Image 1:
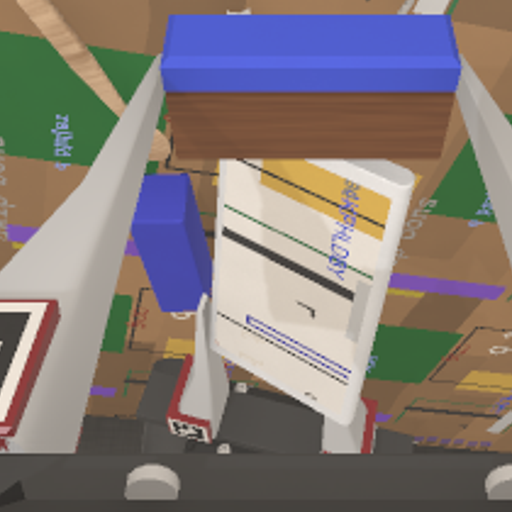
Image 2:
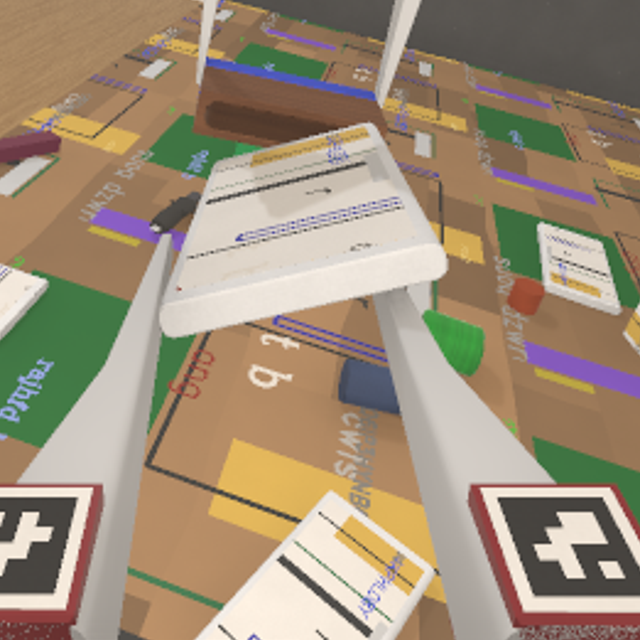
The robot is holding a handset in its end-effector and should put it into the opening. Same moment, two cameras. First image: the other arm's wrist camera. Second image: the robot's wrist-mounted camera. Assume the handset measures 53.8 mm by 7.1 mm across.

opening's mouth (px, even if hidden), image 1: [307, 133]
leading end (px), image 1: [315, 138]
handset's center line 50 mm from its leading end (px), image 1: [296, 266]
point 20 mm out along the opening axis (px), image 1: [306, 179]
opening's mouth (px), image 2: [289, 131]
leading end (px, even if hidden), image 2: [294, 152]
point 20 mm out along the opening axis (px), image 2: [292, 158]
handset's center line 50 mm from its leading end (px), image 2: [295, 198]
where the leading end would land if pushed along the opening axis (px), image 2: [293, 142]
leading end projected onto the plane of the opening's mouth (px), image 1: [316, 121]
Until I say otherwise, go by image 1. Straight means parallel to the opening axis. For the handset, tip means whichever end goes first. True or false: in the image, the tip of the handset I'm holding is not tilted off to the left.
True
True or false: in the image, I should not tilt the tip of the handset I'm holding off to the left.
False
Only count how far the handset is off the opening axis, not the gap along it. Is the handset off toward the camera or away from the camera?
away from the camera
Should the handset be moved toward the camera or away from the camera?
toward the camera
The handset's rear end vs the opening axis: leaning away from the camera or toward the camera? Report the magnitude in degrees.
toward, 11.3 deg
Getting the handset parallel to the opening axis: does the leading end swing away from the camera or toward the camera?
toward
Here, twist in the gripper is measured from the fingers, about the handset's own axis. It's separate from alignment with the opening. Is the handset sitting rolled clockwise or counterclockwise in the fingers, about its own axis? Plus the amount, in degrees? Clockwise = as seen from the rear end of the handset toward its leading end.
counterclockwise, 14.7 deg
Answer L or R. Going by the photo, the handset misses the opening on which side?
R
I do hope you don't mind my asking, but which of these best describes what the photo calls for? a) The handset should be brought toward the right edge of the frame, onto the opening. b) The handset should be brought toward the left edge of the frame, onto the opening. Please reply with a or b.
b
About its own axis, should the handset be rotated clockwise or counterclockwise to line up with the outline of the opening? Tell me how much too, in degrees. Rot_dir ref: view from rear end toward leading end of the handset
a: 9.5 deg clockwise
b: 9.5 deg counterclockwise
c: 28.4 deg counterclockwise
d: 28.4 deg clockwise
d
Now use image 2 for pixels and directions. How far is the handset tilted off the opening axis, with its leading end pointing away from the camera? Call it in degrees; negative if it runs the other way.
12.2
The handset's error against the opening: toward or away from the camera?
Away
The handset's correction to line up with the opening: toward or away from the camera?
Toward
